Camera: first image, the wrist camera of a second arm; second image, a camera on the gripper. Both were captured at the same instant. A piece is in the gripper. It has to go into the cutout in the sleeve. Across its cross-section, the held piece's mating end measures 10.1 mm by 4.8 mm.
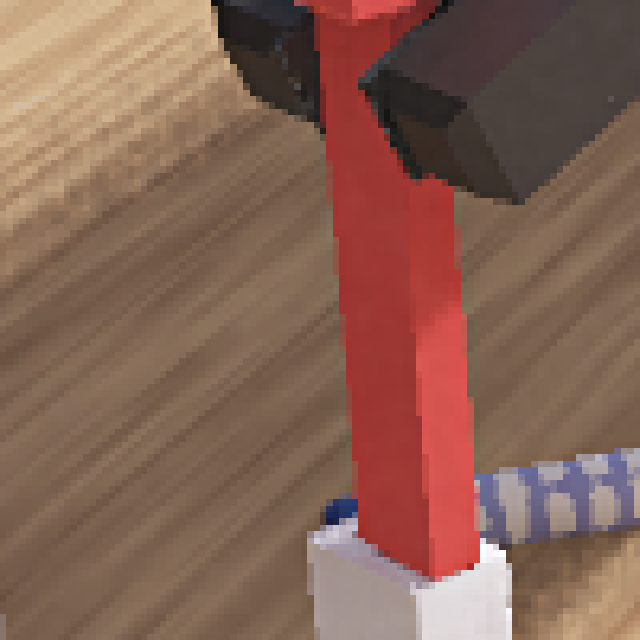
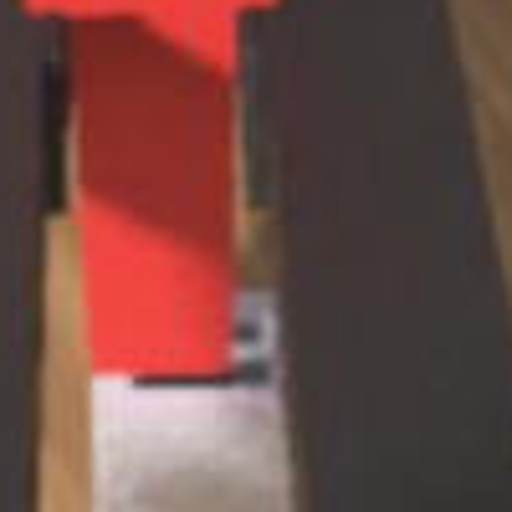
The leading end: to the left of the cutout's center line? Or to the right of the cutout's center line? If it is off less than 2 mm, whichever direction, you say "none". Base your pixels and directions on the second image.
Left
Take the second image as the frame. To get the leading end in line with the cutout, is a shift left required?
No
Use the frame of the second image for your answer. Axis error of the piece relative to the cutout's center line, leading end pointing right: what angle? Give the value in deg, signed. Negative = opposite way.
2
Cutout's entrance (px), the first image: [405, 544]
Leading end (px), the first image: [420, 554]
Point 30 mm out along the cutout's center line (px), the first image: [375, 206]
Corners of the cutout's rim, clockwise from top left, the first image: [343, 536], [392, 516], [468, 553], [418, 573]
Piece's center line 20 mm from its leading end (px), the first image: [402, 332]
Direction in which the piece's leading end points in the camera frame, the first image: [0.06, 0.93, 0.37]
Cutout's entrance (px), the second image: [202, 355]
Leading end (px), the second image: [161, 345]
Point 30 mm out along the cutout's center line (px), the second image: [217, 124]
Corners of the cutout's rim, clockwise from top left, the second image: [128, 324], [274, 321], [278, 386], [130, 390]
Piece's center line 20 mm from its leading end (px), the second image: [156, 193]
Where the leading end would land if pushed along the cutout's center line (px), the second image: [161, 348]
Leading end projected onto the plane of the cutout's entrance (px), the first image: [420, 558]
